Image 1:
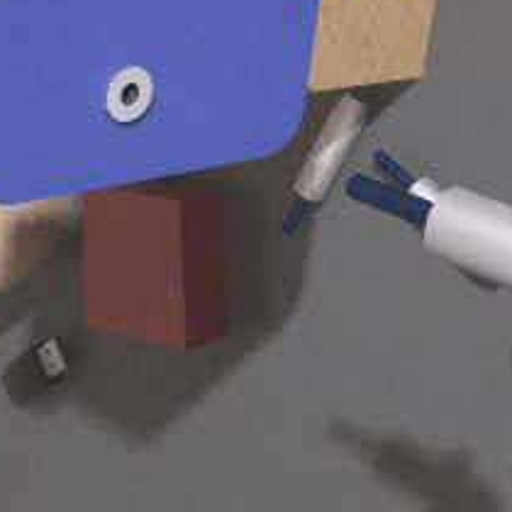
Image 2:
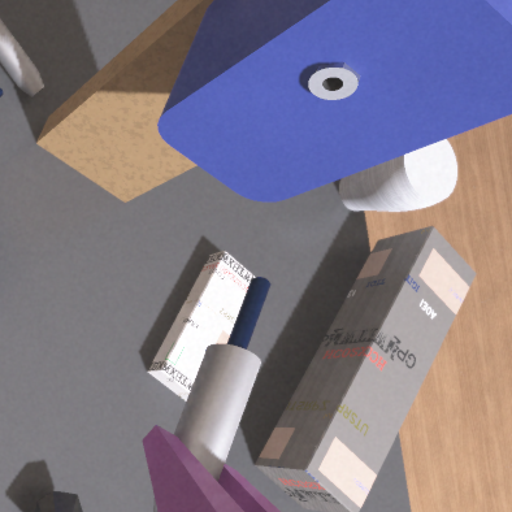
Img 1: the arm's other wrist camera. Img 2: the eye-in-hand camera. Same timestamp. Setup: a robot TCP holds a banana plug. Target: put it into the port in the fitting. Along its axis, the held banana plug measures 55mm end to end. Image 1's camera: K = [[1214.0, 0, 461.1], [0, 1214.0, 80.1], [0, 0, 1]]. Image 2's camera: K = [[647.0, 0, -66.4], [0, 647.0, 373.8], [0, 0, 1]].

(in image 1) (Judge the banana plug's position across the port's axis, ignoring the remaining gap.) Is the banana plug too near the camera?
Yes
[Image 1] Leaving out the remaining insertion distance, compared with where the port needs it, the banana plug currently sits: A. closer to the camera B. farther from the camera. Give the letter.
A
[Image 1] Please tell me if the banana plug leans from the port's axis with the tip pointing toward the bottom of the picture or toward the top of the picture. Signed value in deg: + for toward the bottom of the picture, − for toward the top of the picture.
0
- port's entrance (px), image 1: (129, 94)
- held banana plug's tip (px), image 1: (351, 184)
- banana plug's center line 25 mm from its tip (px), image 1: (486, 237)
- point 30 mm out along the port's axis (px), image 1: (252, 142)
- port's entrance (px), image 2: (332, 84)
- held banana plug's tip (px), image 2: (261, 280)
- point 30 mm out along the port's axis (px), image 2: (291, 194)
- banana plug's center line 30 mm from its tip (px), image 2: (213, 408)
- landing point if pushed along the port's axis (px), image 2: (335, 82)
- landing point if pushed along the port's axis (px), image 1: (126, 95)
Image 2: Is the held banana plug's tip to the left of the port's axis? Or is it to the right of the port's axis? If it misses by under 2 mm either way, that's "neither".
neither
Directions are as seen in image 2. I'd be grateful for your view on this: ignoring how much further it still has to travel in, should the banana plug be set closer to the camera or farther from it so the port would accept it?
farther
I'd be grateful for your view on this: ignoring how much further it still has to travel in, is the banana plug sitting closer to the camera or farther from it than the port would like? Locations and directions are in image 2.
closer
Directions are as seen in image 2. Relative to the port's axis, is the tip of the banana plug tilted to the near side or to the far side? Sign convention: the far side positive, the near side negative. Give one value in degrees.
0
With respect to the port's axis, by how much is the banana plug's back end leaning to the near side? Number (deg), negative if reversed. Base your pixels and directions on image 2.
0
